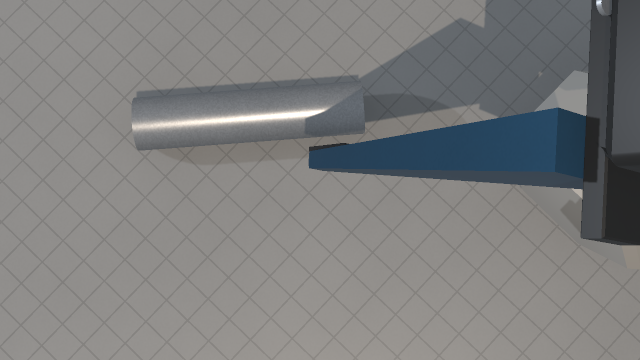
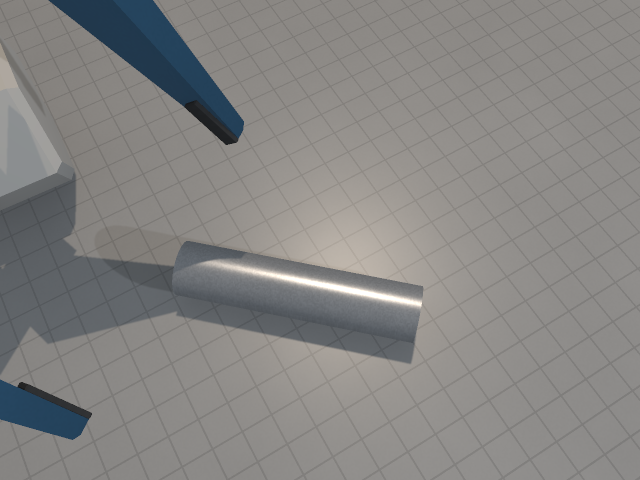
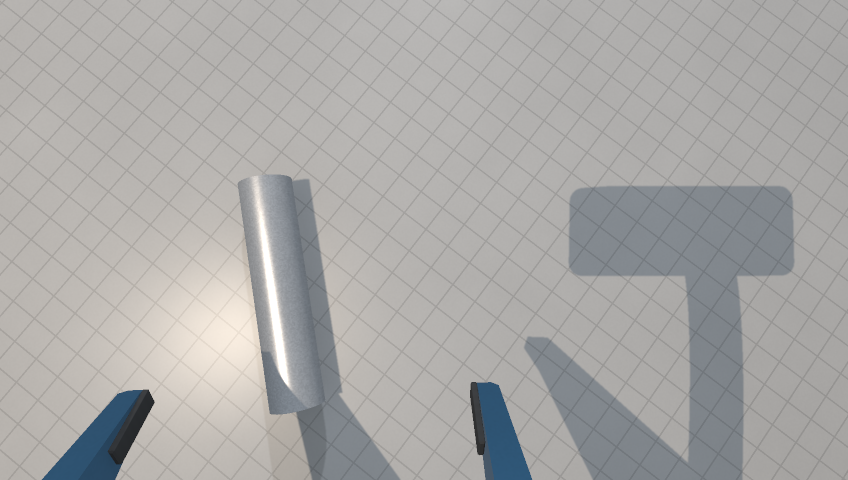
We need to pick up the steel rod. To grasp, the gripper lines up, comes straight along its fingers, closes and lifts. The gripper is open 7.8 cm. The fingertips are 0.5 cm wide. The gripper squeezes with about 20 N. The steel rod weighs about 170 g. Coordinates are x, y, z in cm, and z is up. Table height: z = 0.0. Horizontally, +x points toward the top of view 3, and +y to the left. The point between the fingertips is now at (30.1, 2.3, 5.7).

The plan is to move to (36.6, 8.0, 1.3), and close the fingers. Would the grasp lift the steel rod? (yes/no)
no

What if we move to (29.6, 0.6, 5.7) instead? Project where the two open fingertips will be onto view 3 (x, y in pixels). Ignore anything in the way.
(221, 415) and (539, 408)

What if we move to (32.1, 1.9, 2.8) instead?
(224, 309) and (473, 304)

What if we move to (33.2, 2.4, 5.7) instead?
(157, 270) and (467, 264)

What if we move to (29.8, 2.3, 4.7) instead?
(173, 401) and (465, 394)
